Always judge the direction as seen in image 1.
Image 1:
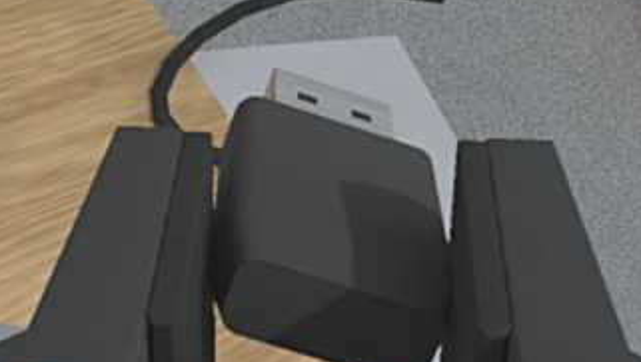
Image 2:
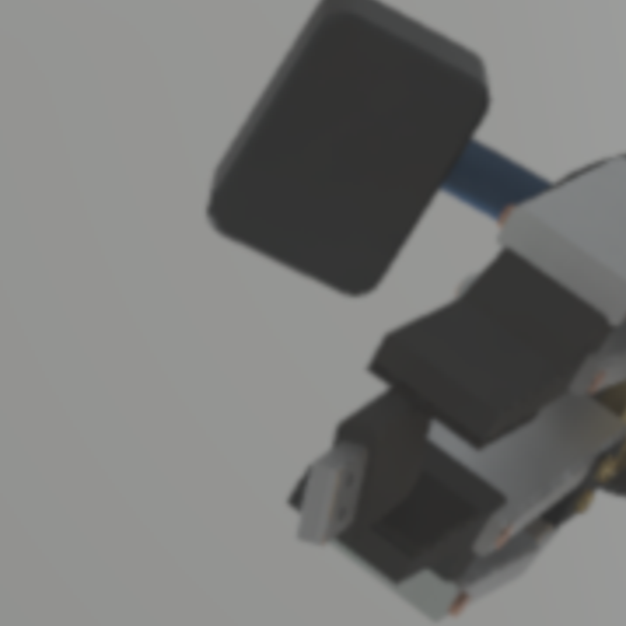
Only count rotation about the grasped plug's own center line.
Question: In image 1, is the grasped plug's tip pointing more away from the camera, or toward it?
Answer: Away
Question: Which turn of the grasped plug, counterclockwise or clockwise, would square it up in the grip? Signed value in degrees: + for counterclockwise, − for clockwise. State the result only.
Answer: 18
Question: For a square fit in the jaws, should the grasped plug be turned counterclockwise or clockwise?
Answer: Counterclockwise
